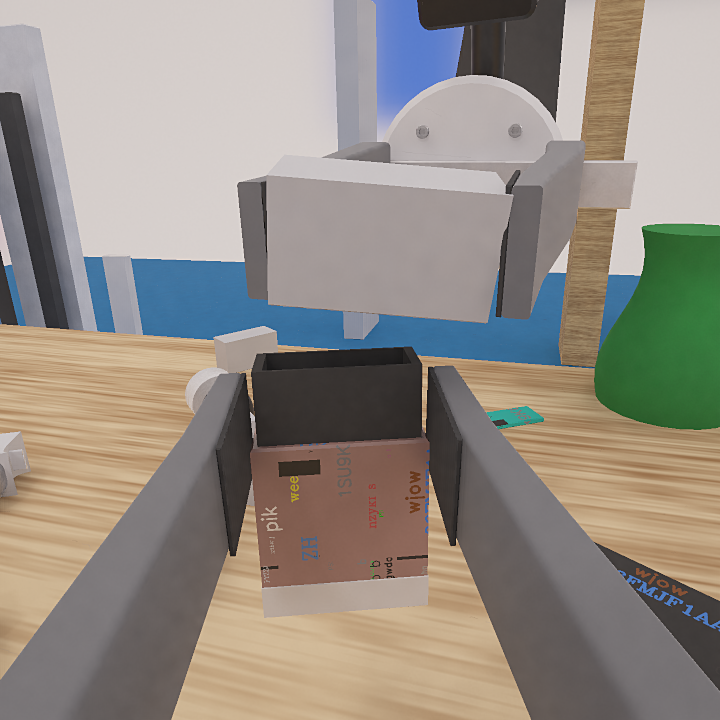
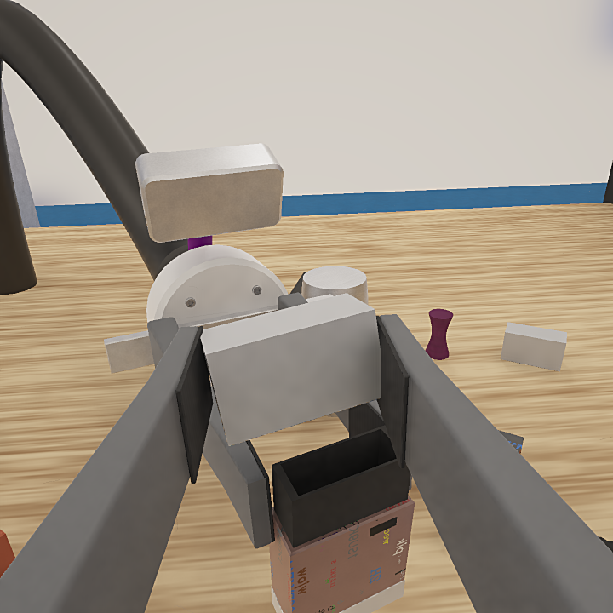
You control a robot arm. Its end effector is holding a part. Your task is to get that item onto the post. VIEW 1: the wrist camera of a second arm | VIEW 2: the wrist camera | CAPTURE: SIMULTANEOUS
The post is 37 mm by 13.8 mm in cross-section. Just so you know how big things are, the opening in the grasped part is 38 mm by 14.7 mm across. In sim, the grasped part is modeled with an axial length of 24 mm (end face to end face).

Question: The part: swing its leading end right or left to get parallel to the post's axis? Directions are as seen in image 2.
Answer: Left

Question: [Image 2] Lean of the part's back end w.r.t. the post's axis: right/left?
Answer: Left

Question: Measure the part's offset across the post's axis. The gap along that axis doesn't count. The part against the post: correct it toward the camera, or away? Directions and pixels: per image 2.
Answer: toward the camera

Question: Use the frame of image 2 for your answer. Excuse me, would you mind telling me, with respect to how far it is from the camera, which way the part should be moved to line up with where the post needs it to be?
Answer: Nearer the camera

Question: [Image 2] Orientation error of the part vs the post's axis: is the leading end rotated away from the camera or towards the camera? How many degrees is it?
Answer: 9.3° towards

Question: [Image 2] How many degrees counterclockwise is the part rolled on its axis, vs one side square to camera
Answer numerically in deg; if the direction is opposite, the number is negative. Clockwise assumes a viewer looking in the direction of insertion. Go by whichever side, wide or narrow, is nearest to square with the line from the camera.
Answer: +11.3

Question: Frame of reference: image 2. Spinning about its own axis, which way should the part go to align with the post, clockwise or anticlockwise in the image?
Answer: It should go anticlockwise.

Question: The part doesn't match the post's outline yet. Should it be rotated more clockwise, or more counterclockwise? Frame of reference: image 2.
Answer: It should be rotated more counterclockwise.

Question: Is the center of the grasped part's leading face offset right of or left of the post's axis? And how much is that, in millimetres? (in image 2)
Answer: 11.8 mm left

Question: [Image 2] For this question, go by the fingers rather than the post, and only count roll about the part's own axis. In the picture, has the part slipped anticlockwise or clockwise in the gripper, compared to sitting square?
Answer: anticlockwise
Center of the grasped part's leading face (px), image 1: (378, 295)
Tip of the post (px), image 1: (336, 358)
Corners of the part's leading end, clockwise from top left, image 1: (284, 270), (474, 286), (487, 324), (267, 305)
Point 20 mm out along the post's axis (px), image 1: (332, 270)
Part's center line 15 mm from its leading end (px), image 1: (385, 223)
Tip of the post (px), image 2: (343, 459)
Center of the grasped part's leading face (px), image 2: (300, 405)
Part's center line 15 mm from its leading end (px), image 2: (290, 354)
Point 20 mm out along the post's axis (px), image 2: (345, 401)
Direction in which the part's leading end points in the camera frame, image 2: [0.17, 0.94, 0.30]
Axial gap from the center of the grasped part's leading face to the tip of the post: 15.9 mm
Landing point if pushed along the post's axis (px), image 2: (301, 449)
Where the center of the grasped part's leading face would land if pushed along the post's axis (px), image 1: (379, 368)

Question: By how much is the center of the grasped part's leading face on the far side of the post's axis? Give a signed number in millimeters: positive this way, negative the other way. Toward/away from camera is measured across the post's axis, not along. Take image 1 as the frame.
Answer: -7.8

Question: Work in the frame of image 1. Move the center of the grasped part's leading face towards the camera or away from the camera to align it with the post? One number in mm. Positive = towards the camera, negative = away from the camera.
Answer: -7.8
